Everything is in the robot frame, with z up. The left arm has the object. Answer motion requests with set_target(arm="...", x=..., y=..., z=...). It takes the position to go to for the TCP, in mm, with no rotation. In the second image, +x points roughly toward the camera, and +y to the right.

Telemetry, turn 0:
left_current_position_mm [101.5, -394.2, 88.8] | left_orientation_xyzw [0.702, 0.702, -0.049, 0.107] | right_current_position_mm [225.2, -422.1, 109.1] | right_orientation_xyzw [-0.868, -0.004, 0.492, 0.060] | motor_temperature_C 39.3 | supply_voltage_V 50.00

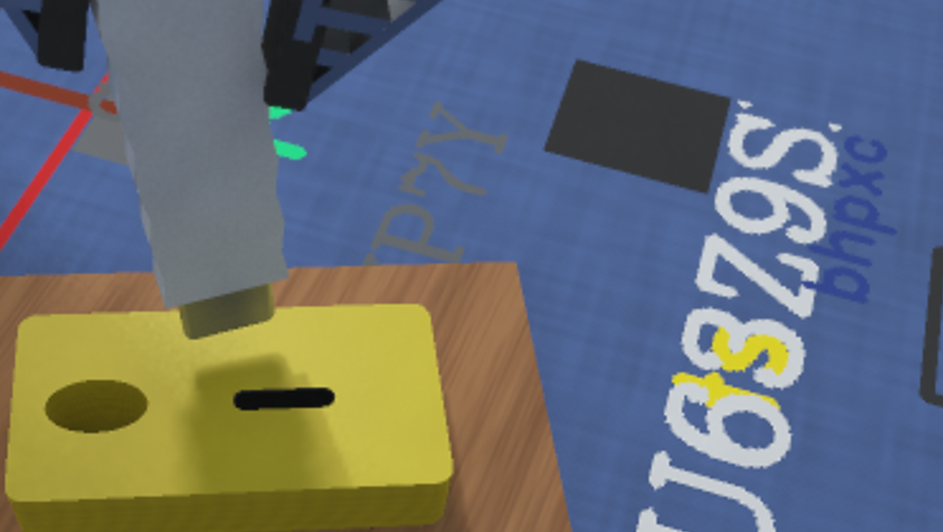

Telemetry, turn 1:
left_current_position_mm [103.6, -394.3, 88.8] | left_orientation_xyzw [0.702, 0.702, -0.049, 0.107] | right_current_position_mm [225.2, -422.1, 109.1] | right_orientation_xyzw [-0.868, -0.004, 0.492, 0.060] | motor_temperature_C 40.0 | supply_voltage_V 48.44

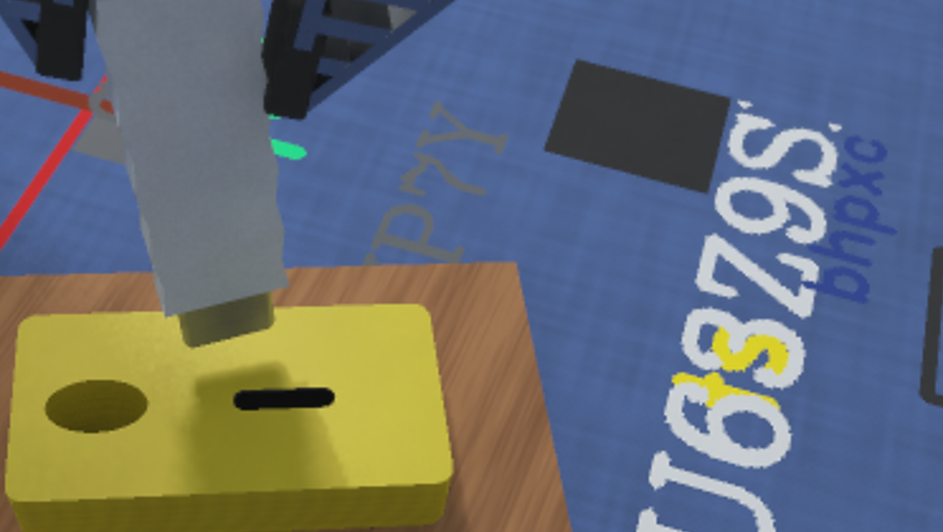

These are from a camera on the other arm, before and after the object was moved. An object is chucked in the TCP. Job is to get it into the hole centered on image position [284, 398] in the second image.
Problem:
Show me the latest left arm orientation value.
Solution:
[0.702, 0.702, -0.049, 0.107]
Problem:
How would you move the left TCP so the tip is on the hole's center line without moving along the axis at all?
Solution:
set_target(arm="left", x=115.6, y=-383.7, z=88.8)
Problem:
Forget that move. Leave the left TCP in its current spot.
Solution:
set_target(arm="left", x=103.6, y=-394.3, z=88.8)
